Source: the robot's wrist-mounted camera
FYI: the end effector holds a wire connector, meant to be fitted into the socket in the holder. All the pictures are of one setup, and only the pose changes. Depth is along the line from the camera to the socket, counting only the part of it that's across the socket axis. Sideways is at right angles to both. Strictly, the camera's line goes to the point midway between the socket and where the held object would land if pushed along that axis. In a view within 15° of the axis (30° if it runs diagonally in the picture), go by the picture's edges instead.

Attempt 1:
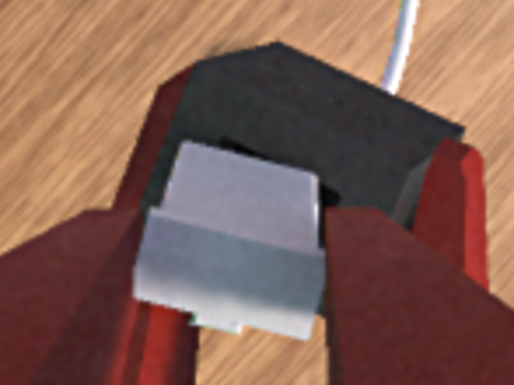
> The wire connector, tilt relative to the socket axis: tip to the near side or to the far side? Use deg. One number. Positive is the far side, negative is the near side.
13
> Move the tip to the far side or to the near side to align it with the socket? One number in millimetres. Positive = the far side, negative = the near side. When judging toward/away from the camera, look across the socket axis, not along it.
-1.2
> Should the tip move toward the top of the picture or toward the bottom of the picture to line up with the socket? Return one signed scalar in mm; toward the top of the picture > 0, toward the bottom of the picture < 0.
-2.1
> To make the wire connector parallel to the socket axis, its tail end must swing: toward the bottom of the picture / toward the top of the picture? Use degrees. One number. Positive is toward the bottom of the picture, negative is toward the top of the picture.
-15
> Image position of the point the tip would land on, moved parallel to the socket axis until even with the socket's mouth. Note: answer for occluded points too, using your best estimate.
x=251, y=183

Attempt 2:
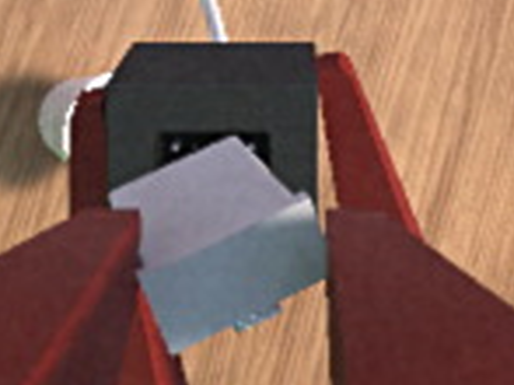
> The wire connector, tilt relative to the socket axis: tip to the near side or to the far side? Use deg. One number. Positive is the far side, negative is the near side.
5
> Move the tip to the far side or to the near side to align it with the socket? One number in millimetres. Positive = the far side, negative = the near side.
4.0
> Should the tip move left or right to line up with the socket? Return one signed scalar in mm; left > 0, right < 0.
-2.3
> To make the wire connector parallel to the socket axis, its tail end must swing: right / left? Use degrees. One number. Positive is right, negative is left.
-15
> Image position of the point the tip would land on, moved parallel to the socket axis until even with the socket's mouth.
x=202, y=127
